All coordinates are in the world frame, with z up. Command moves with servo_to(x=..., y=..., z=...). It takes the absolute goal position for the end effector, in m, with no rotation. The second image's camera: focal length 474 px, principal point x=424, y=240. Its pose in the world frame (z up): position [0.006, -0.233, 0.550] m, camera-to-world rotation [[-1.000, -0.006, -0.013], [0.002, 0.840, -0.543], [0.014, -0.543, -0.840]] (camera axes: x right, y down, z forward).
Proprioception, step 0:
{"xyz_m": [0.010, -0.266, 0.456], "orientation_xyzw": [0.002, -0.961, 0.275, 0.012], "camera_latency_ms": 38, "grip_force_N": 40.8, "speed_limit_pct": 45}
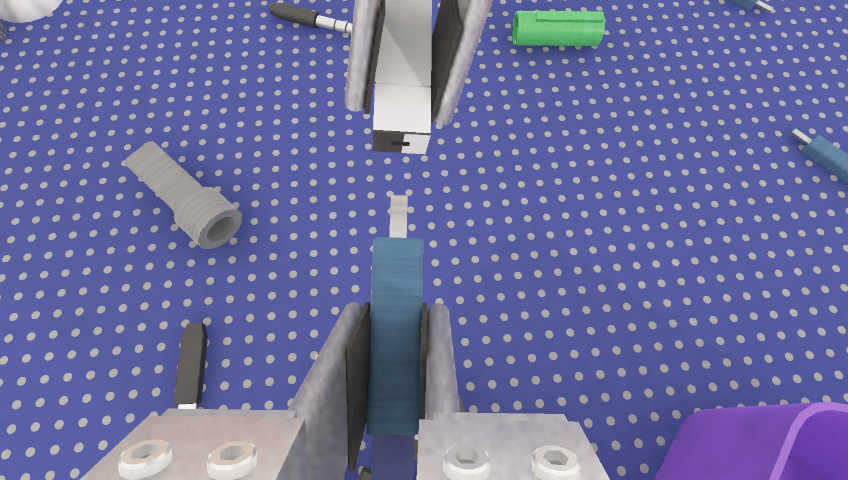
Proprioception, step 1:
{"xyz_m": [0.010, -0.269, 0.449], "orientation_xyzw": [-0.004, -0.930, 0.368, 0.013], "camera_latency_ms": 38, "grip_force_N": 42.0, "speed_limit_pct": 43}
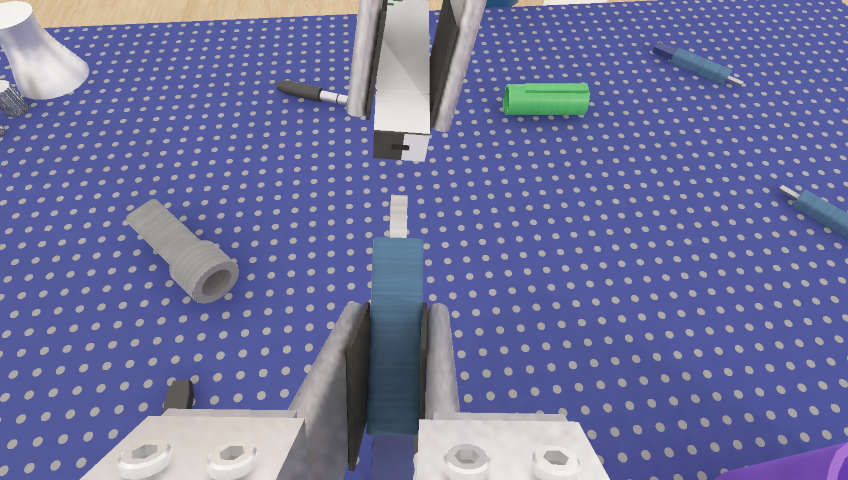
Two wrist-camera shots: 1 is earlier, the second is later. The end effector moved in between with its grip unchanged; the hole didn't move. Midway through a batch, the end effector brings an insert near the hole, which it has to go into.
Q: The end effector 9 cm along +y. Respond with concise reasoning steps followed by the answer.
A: Now at [0.010, -0.269, 0.449]
Move by [0.000, 0.090, 0.000]
x: 0.010 + 0.000 = 0.010
y: -0.269 + 0.090 = -0.179
z: 0.449 + 0.000 = 0.449
Final answer: servo_to(x=0.010, y=-0.179, z=0.449)
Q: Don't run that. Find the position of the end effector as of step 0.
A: [0.010, -0.266, 0.456]
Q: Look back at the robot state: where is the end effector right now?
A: [0.010, -0.269, 0.449]
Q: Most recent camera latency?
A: 38 ms
